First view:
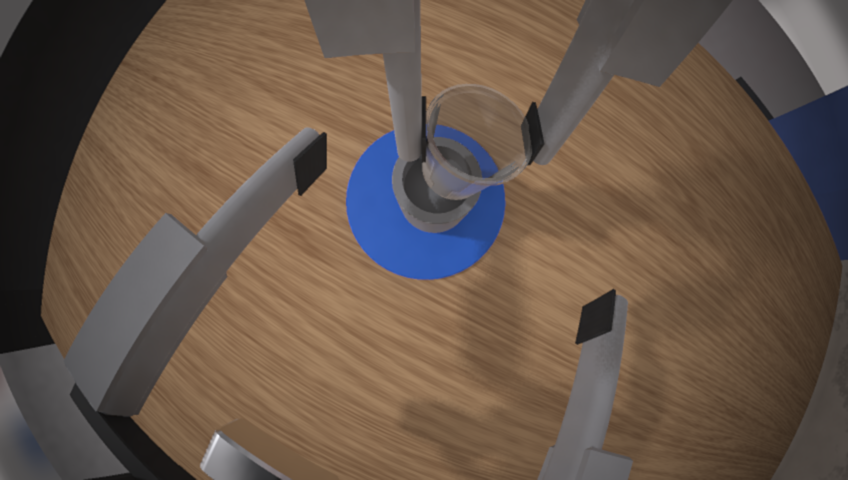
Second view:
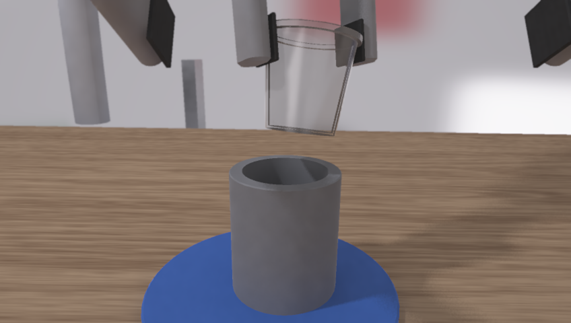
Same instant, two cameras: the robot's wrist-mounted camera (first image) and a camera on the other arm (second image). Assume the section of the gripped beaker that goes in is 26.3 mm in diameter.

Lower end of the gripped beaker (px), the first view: [453, 169]
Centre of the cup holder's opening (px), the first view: [437, 178]
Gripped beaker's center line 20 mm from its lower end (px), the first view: [467, 150]
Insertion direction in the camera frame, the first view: [0.00, 0.06, 1.00]
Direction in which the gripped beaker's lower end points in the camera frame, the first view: [-0.17, 0.15, 0.97]
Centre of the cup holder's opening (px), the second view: [285, 169]
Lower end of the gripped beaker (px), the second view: [299, 131]
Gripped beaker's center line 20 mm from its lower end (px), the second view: [306, 77]
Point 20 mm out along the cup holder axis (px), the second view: [286, 117]
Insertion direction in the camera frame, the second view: [-0.01, 0.96, 0.28]
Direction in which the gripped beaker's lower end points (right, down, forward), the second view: [-0.12, 0.99, 0.12]
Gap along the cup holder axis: 14.2 mm
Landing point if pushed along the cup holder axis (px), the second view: [299, 167]
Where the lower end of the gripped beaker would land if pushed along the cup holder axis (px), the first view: [450, 178]

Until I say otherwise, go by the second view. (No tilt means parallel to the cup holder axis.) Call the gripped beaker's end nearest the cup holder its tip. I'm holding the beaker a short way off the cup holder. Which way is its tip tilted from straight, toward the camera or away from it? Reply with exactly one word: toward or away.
toward

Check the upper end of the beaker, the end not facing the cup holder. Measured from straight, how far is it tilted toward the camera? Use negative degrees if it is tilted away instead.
-9°

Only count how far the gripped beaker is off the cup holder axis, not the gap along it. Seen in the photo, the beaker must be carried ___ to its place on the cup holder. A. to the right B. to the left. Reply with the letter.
B

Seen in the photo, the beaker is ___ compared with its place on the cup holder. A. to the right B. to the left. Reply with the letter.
A

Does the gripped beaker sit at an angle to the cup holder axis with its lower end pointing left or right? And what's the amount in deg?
6° left

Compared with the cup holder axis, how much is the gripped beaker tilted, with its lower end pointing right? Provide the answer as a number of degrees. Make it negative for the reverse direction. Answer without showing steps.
-6

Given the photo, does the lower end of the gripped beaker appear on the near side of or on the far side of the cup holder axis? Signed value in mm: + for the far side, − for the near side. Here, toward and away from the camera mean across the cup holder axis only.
3.1

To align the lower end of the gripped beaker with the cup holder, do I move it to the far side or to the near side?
Near side
